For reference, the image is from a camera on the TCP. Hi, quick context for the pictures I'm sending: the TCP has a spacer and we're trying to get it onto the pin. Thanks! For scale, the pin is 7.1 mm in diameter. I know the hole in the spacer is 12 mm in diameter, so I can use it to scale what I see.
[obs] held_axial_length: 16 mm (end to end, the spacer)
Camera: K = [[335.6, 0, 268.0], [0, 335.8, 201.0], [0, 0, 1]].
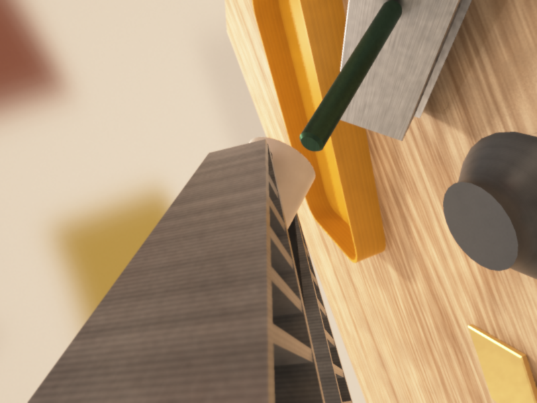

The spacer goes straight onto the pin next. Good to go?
No. Tilt the spacer's rear end 4° nearer to the camera, pivoting on its leading end. Move the spacer 4 mm to the right. Then push it straight on.
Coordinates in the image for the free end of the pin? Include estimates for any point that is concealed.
(310, 144)
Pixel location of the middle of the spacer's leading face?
(281, 161)
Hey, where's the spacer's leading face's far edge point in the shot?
(274, 173)
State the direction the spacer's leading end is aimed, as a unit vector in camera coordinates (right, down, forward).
[0.47, -0.82, 0.32]
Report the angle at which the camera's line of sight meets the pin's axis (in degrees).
56
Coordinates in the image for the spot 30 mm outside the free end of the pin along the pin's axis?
(252, 238)
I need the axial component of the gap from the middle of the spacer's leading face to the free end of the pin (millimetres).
10
